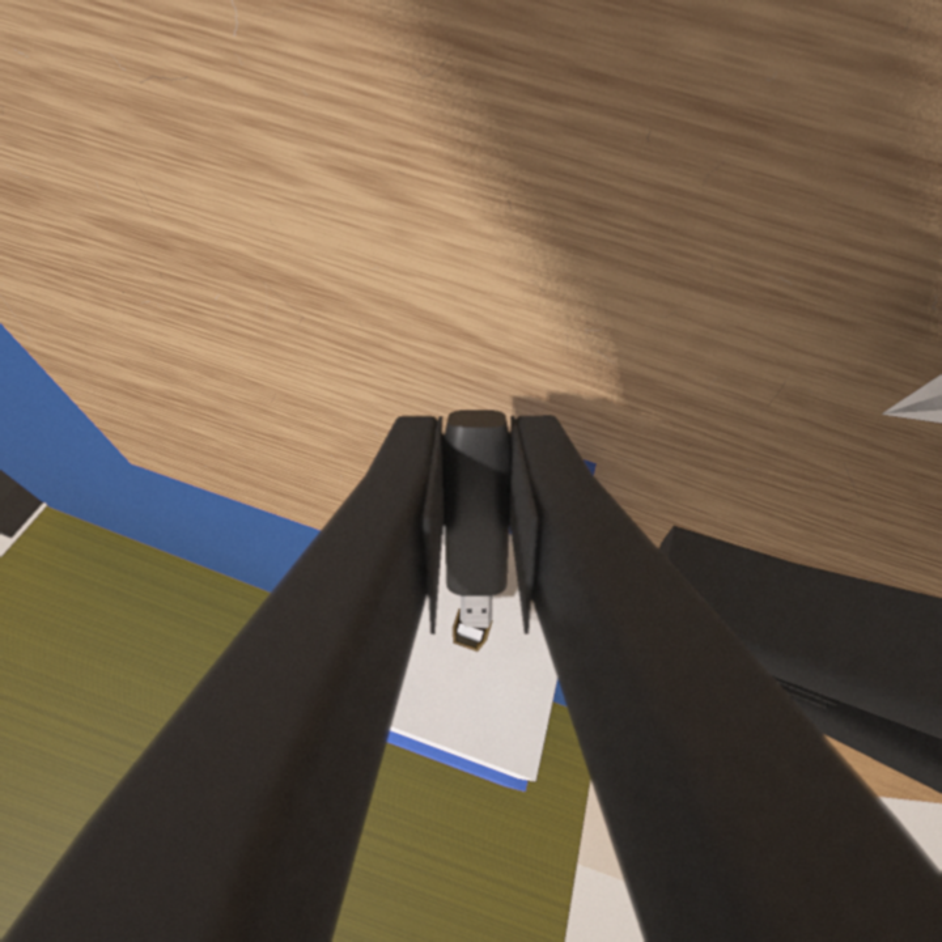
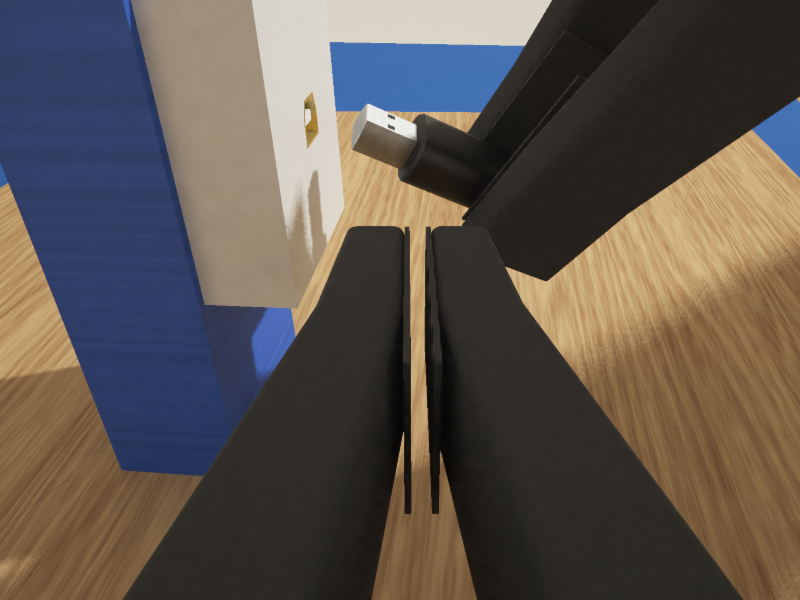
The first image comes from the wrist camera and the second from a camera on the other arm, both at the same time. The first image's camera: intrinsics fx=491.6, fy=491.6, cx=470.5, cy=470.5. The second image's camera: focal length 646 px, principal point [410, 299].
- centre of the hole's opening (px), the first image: [470, 630]
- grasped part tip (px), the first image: [476, 617]
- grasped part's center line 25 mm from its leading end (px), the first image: [476, 535]
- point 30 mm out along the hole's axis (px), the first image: [486, 599]
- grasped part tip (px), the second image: [358, 124]
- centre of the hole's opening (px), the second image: [310, 118]
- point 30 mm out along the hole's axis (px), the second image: [454, 119]
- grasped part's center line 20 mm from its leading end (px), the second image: [442, 159]
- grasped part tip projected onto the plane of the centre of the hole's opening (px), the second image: [311, 124]
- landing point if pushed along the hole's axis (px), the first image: [471, 626]
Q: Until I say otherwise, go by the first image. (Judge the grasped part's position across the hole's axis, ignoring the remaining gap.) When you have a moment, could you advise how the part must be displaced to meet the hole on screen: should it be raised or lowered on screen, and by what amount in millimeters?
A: Lowered, 1 mm
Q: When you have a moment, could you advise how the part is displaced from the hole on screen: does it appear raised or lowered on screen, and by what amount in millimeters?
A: Raised, 1 mm
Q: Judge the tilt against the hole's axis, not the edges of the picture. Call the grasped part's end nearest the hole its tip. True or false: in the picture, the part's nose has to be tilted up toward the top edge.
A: True
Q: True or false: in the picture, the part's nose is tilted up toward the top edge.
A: False
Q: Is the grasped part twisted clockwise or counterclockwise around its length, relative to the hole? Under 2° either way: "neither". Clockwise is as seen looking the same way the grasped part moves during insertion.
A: counterclockwise
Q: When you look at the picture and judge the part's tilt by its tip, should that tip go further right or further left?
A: The tip should go further left.
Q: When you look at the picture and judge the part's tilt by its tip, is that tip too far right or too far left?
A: The tip is too far right.
